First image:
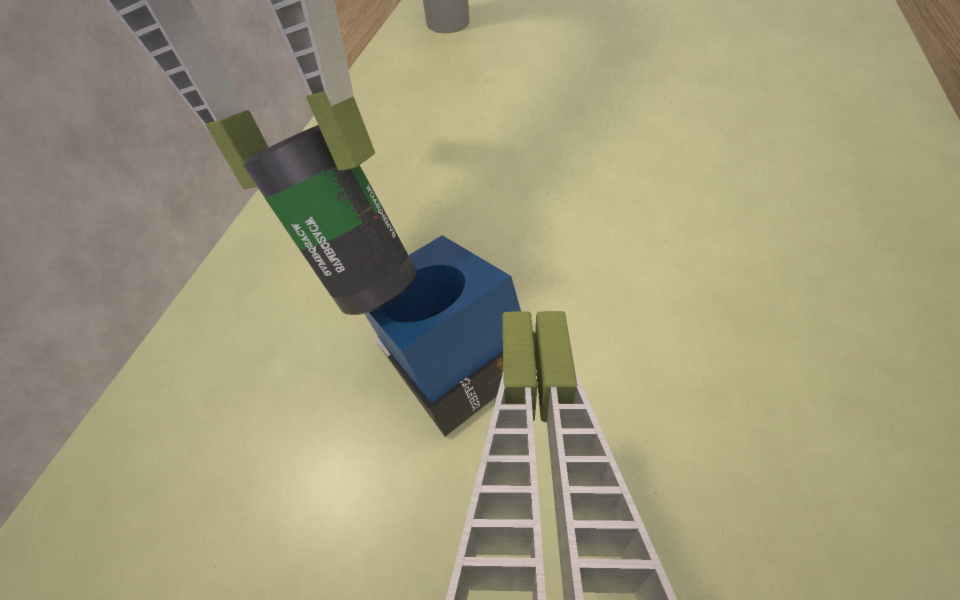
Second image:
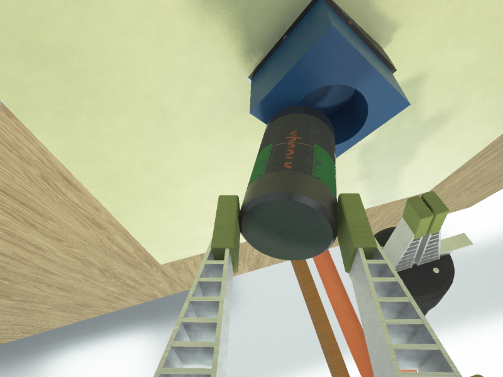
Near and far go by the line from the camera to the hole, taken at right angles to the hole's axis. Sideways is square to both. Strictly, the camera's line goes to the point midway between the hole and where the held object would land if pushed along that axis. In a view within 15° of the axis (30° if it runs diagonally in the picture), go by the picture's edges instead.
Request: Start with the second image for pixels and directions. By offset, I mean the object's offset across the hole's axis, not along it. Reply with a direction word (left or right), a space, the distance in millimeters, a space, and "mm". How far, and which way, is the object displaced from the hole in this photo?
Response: left 21 mm
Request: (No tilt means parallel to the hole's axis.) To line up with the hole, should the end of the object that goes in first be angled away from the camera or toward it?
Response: toward
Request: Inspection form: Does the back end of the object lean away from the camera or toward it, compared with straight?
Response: The back end leans 10° toward the camera.
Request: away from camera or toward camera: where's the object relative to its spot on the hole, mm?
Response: away from camera, 2 mm
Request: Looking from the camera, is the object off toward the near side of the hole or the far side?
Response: Far side
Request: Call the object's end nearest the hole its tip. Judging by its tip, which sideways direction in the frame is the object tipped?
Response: Right
